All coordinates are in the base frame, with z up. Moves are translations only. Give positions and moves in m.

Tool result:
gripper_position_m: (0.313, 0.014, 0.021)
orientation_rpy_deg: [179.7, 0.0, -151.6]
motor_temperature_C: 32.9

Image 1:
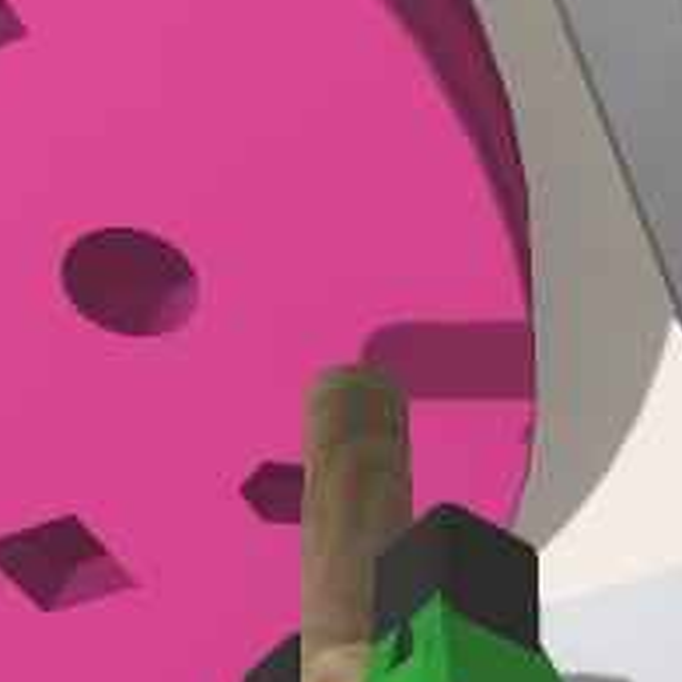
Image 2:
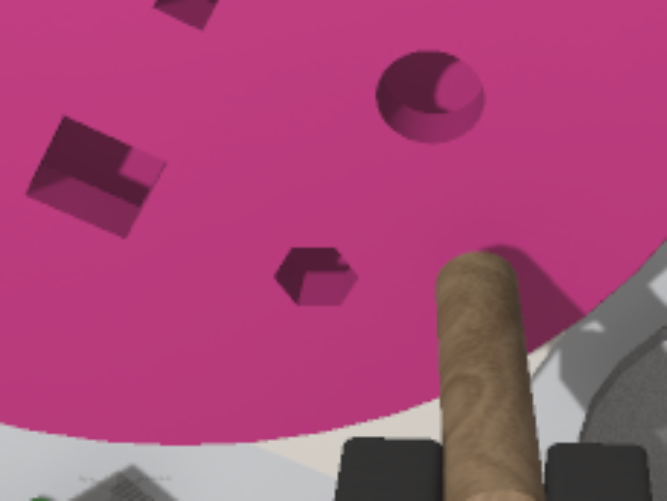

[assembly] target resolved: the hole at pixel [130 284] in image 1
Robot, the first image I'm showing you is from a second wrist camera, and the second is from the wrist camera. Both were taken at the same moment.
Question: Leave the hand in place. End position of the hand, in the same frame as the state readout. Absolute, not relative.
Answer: (0.313, 0.014, 0.021)
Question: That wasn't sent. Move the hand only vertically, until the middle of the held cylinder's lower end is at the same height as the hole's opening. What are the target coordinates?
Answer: (0.313, 0.014, 0.016)
